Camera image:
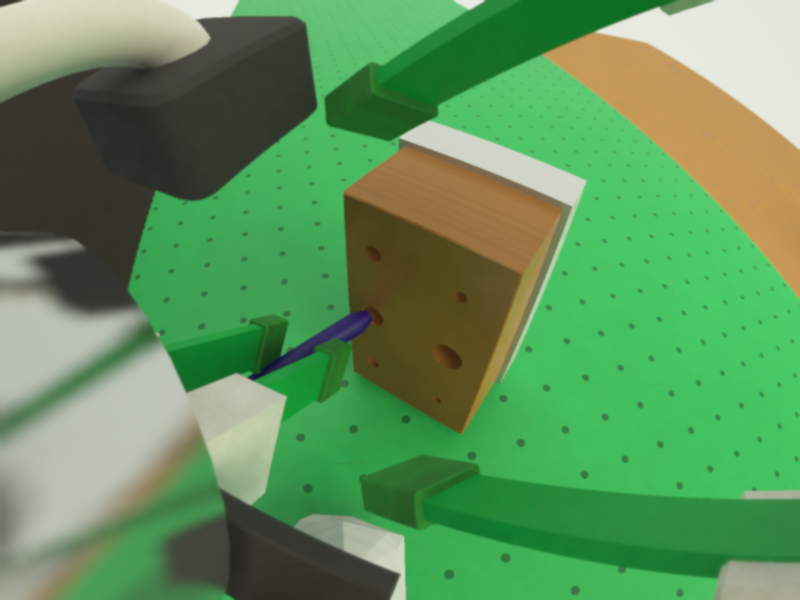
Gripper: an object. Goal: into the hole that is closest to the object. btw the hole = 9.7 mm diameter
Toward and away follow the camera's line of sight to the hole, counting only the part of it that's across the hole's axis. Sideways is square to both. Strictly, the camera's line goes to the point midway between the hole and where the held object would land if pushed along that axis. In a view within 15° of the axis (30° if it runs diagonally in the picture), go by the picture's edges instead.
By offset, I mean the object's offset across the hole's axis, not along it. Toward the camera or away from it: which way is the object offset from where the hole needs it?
Toward
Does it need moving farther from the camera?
Yes.
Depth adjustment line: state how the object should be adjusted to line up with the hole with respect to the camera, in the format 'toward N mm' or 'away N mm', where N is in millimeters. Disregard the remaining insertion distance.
away 3.3 mm
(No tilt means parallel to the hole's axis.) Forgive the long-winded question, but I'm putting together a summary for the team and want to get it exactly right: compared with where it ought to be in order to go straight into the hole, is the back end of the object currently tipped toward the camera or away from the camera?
Away
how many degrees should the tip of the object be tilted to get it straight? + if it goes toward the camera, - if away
-19°
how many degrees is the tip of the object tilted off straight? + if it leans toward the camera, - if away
+19°
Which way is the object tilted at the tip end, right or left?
Right
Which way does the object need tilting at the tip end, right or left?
Left
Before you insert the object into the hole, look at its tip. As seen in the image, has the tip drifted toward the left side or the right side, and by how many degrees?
The right side, 15 degrees
